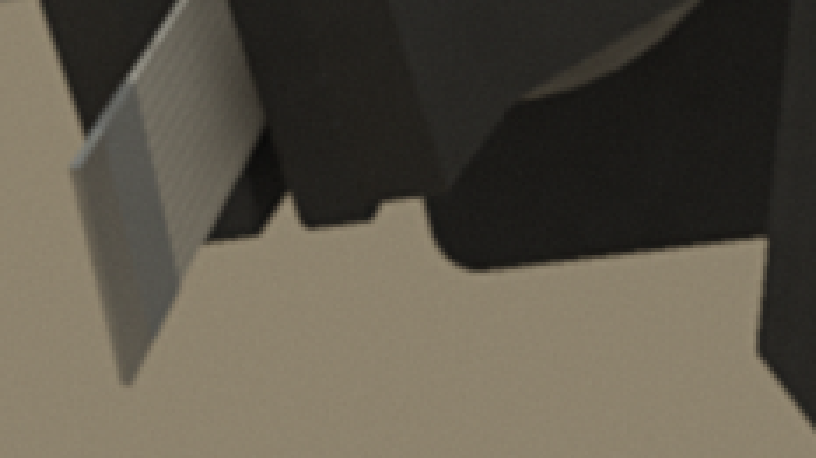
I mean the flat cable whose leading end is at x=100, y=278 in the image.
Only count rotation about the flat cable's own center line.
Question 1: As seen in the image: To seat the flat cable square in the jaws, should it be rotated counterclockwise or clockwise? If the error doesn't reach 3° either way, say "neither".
counterclockwise
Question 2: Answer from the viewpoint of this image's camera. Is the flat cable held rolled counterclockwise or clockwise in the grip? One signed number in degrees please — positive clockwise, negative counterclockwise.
10
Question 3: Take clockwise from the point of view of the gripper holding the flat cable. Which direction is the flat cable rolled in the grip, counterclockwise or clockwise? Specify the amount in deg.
counterclockwise, 10°
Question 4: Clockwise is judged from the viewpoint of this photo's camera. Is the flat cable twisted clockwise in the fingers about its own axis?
yes
